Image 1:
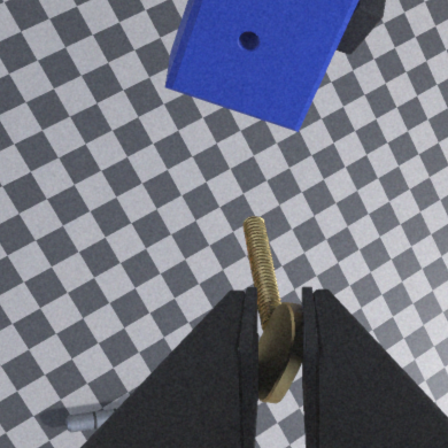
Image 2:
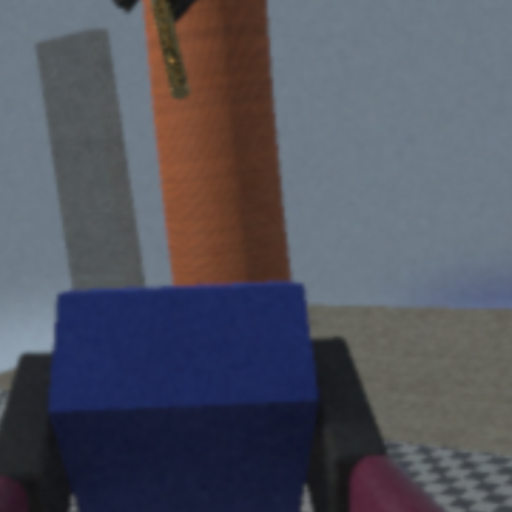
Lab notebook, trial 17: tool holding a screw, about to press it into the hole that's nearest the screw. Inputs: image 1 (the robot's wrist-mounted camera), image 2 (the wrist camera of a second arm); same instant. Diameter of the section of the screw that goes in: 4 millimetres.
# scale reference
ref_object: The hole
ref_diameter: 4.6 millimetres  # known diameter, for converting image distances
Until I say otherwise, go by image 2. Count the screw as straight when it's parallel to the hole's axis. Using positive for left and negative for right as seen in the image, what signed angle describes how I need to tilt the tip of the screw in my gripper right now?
8°
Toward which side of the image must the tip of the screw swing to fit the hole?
Left
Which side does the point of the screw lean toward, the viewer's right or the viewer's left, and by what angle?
The viewer's right, 8°
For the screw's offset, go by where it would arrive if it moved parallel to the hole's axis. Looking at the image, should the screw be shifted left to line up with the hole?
No
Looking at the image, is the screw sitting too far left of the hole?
Yes
